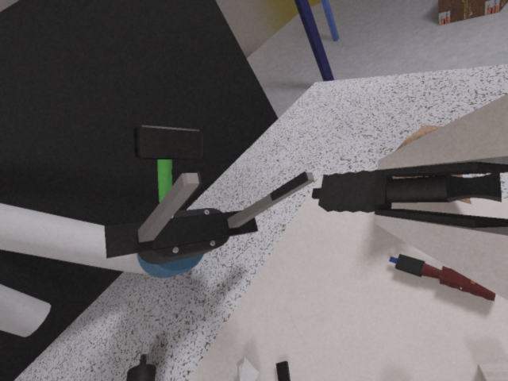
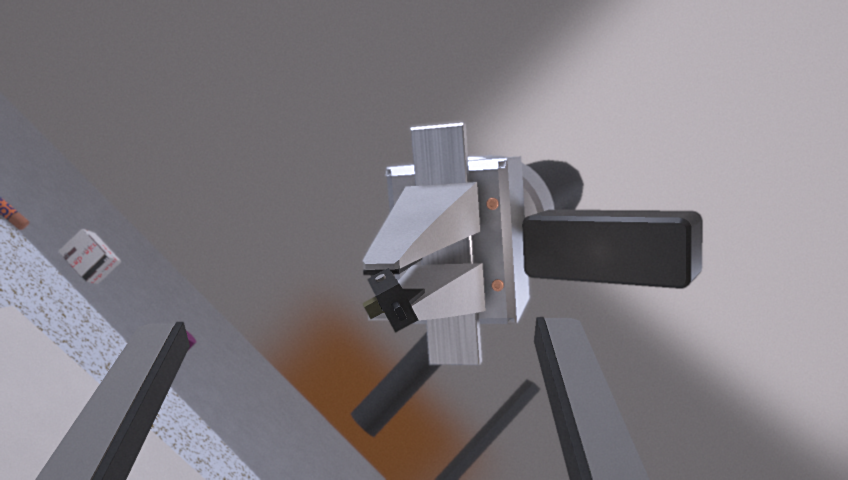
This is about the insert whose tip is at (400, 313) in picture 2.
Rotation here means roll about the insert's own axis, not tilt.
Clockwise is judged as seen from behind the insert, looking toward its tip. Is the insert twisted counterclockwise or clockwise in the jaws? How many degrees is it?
Clockwise, 22°

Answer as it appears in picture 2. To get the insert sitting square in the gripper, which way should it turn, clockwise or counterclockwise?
Clockwise

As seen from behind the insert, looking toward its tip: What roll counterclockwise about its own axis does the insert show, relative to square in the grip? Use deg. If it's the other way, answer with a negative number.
-22

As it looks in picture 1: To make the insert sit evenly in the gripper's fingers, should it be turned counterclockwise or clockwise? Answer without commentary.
Counterclockwise
